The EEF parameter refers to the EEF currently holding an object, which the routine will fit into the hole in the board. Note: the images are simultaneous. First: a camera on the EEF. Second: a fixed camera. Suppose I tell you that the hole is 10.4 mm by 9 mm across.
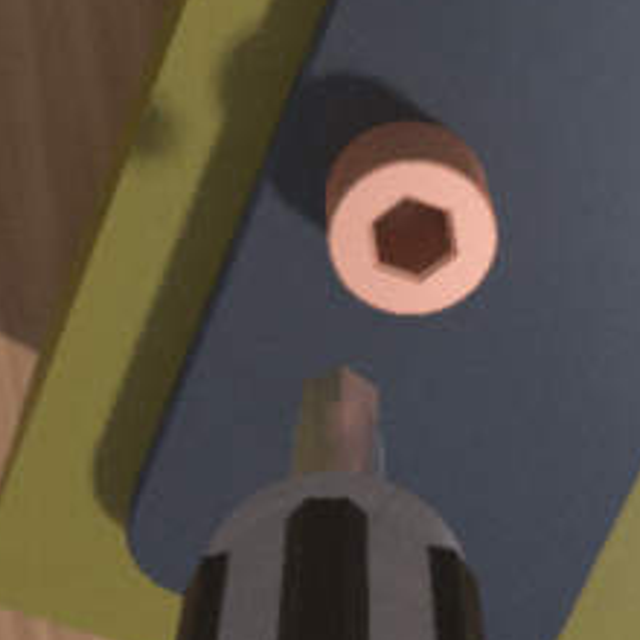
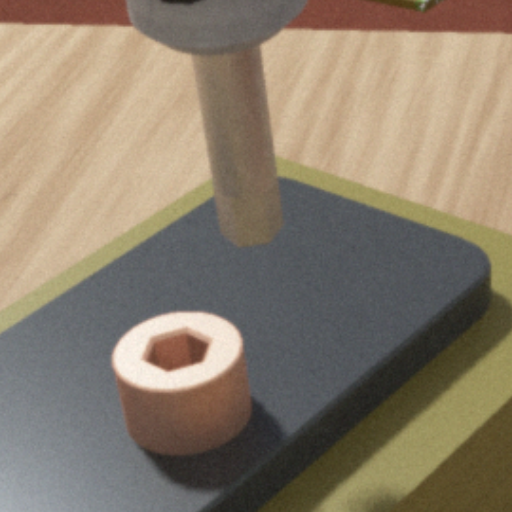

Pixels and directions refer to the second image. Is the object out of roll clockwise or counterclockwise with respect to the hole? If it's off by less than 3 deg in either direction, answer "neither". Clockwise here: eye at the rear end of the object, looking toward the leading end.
clockwise

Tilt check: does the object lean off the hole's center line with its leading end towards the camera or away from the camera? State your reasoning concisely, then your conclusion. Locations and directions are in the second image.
If it were straight, the object would be seen about 58° from end-on
It's seen about 53° from end-on
Its rear end leans 58 - 53 = 5° towards the camera, so its leading end points away from the camera
So: away

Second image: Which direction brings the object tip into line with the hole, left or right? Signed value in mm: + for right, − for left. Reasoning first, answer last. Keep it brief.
Leading end at [252, 231], hole at [177, 349]
Gap along the axis ≈ 14.3 mm
Pushed straight in, it lands at [262, 306]
Its miss has a component of 90.8 px right
Scale that way ≈ 6.33 px/mm
Offset = 90.8 / 6.33 = 14.3 mm
So: -14.3

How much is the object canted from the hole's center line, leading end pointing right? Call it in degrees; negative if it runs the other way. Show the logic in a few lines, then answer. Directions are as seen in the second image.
Leading end at [252, 231]
30 mm back along its center line: [227, 63]
If it were straight, that would be at [229, 54]
The difference has a component of 3.1 px left
At about 7.02 px/mm, that's 3.1 / 7.02 = 0.4 mm
Its rear end leans asin(0.4 / 30) = 1° that way, so its leading end points right
So: 1

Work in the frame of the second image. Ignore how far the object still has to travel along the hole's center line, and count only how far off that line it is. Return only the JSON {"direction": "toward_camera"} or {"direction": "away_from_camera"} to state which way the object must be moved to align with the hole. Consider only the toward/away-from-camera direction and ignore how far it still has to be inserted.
{"direction": "toward_camera"}

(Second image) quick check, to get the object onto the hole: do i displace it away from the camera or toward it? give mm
toward the camera, 7.9 mm
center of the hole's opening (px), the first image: [412, 239]
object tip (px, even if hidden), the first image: [338, 402]
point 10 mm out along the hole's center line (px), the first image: [417, 277]
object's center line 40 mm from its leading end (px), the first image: [334, 597]
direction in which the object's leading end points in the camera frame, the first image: [0.01, -0.21, 0.98]
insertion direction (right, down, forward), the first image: [-0.02, -0.29, 0.96]
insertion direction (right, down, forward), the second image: [0.09, 0.82, 0.56]
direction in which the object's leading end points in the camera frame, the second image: [0.10, 0.77, 0.63]
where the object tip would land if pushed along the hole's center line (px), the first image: [336, 341]

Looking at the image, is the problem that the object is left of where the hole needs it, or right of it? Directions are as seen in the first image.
It's left of it.

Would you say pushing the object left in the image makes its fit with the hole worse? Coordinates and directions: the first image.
Yes

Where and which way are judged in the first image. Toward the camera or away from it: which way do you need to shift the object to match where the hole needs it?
Toward

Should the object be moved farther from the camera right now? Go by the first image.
No
